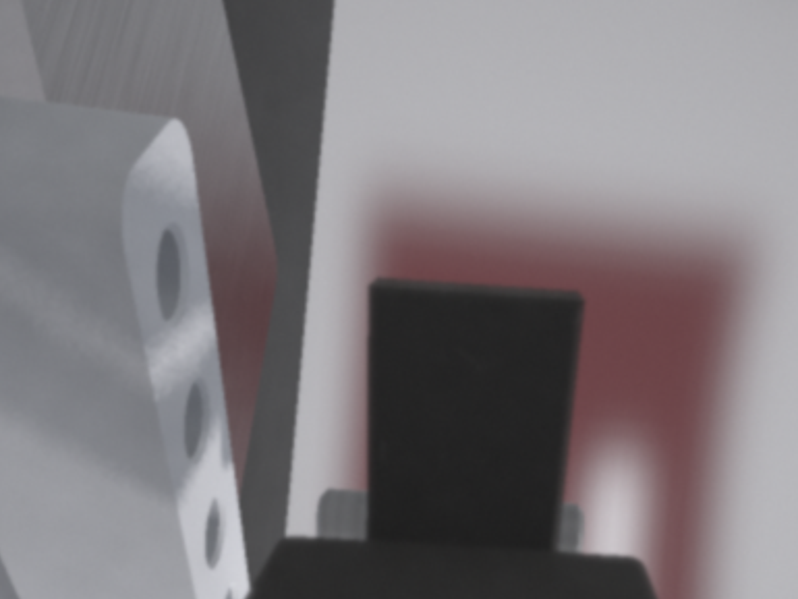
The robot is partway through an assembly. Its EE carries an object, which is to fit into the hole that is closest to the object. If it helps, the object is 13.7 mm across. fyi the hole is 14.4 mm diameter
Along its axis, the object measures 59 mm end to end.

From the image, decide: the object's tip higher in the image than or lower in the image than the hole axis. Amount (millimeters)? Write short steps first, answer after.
Tip at (320, 518), hole at (215, 530)
Gap along the axis ≈ 20.9 mm
Pushed straight in, it lands at (226, 510)
Its miss has a component of 21.8 px toward the top of the picture
Scale that way ≈ 4.57 px/mm
Offset = 21.8 / 4.57 = 4.8 mm
Final answer: Higher, 4.8 mm
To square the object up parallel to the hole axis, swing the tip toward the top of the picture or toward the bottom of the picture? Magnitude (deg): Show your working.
Tip at (320, 518)
50 mm back along its center line: (540, 531)
If it were straight, that would be at (538, 536)
The difference has a component of 5.3 px toward the top of the picture
At about 4.35 px/mm, that's 5.3 / 4.35 = 1.2 mm
Its back end leans asin(1.2 / 50) = 1° that way, so its tip points toward the bottom of the picture
Final answer: Up, 1 degree
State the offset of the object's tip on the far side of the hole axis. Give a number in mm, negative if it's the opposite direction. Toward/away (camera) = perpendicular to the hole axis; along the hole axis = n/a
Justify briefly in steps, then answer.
Tip at (320, 518), hole at (215, 530)
Gap along the axis ≈ 20.9 mm
Pushed straight in, it lands at (226, 510)
Its miss has a component of 8.4 px to the far side
Scale that way ≈ 1.12 px/mm
Offset = 8.4 / 1.12 = 7.5 mm
Final answer: 7.5
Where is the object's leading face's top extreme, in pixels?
(322, 494)
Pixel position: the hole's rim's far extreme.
(223, 531)
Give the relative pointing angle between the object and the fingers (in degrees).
90 degrees
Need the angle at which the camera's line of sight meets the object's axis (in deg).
79 degrees
